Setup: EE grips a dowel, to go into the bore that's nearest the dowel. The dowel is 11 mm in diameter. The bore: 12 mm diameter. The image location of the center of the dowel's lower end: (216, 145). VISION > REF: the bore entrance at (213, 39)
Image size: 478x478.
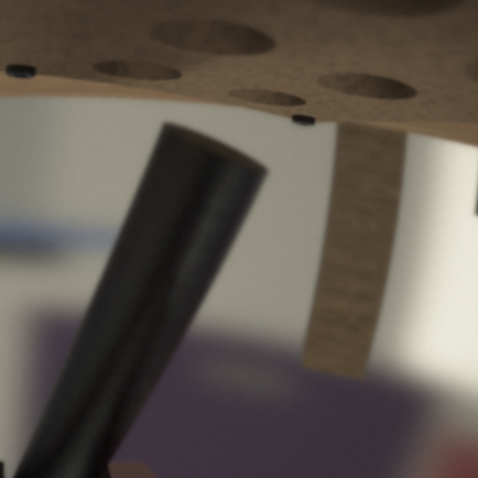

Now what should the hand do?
Tilt the dowel's tail end 17.5° right and 11.1° to the near side, pivoting on its tip. Shift the dowel 1.1 mm left. Then push it straight in.
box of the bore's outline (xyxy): [150, 18, 276, 55]
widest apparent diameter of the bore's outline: 127 px
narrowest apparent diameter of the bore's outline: 34 px
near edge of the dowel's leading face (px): (213, 152)
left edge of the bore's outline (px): (150, 34)
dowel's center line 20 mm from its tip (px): (137, 317)
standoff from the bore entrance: 10.3 mm
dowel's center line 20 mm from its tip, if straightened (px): (189, 348)
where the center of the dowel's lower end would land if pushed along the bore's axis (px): (224, 41)
